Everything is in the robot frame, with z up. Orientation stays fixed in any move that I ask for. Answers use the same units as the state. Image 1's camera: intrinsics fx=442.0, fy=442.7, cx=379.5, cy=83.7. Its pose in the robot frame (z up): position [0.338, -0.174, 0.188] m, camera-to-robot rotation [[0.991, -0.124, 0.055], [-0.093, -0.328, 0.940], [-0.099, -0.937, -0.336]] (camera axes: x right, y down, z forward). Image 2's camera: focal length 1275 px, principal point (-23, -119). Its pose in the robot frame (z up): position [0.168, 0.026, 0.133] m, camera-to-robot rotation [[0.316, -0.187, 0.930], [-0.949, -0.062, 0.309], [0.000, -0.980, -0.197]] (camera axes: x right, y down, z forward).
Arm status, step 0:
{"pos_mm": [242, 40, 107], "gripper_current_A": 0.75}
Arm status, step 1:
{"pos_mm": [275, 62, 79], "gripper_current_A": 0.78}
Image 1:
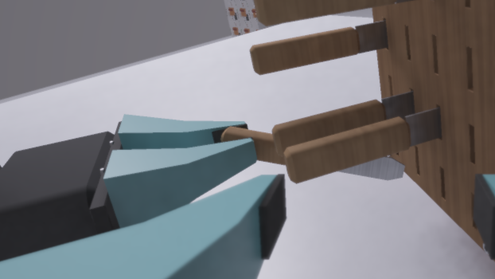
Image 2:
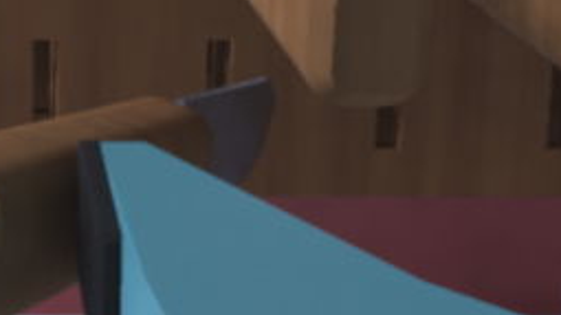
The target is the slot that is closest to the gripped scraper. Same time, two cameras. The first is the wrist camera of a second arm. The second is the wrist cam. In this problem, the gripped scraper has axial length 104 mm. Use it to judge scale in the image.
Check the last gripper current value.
0.78 A
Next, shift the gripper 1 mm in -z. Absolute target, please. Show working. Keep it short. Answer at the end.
Now at [275, 62, 79]
Move by [0, 0, -1]
x: 275 + 0 = 275
y: 62 + 0 = 62
z: 79 - 1 = 78
So: [275, 62, 78]
